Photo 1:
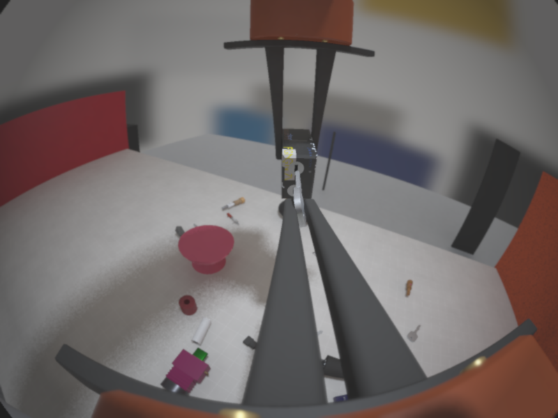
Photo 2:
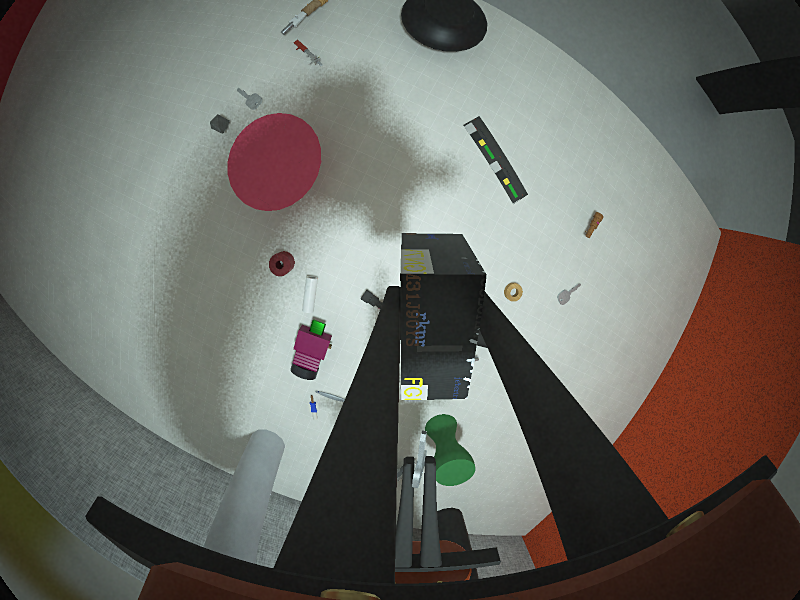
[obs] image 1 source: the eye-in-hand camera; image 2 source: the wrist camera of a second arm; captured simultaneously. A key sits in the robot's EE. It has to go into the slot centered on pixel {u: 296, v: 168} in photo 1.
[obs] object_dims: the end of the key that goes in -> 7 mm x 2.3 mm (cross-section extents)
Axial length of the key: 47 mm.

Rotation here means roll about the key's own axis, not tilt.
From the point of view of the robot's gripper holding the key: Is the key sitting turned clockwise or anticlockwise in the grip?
anticlockwise
